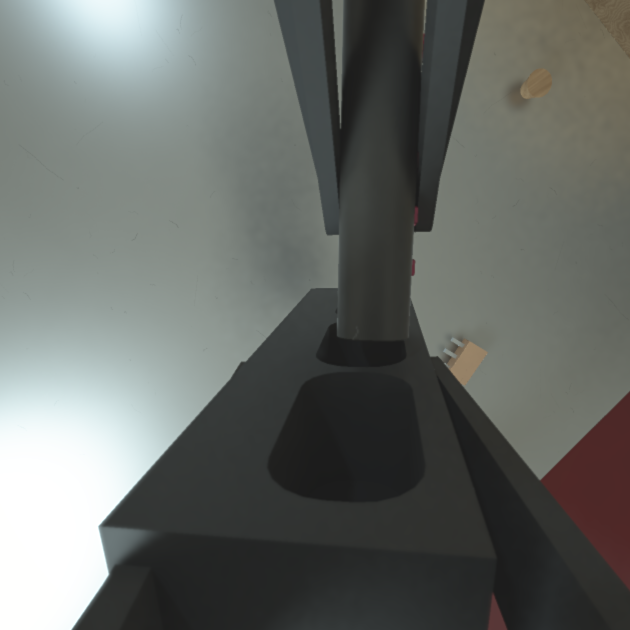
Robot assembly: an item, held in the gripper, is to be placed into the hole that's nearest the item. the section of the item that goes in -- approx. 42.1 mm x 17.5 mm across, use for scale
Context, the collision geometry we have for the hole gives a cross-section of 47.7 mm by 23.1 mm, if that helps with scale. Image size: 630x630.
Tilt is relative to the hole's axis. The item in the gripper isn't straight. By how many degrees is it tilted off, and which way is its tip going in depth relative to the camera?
8°, tip toward the camera
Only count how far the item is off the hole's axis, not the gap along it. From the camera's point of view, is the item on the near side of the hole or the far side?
The near side.
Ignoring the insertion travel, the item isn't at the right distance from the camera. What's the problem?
It's too close to the camera.
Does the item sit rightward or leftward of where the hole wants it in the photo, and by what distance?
Rightward, 2.9 mm
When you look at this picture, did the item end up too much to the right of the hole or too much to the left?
right
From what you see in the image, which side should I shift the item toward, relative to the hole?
The left
